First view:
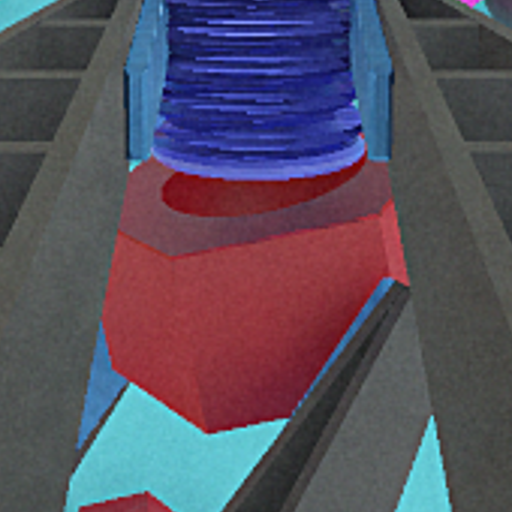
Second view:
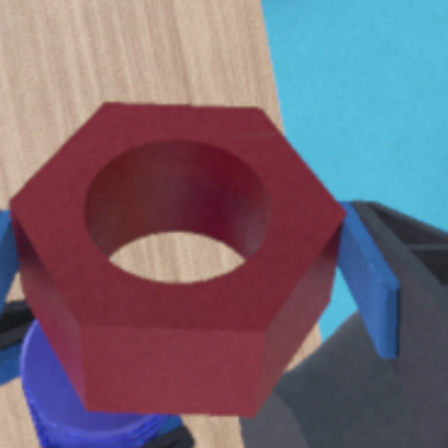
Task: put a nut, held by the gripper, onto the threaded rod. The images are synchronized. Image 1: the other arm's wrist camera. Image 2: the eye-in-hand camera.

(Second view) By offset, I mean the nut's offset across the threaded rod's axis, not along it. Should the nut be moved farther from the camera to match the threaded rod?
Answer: No

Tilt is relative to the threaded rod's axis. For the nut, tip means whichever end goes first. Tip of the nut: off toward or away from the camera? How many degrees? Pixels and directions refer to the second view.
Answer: Toward, 12.5°

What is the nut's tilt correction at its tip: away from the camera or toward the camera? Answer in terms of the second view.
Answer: The tip needs 12.5° away from the camera.

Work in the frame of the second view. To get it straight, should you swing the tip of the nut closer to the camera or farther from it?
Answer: farther

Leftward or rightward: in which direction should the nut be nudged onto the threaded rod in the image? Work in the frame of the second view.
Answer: Leftward
